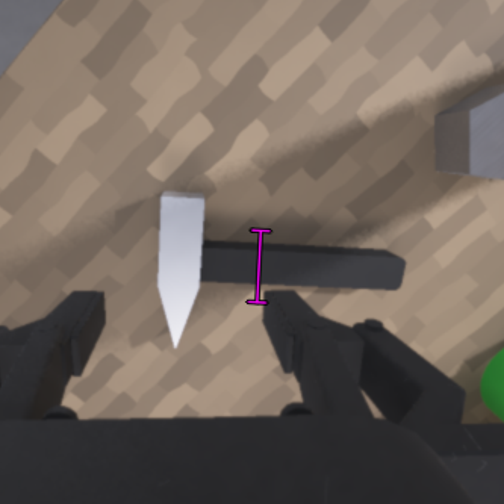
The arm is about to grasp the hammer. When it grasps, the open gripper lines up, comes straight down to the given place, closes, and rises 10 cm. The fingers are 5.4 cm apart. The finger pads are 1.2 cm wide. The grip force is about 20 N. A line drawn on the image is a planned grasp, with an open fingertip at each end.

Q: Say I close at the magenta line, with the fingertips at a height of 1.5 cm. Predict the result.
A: It swings in the fingers, since they grip too far from its center of mass.
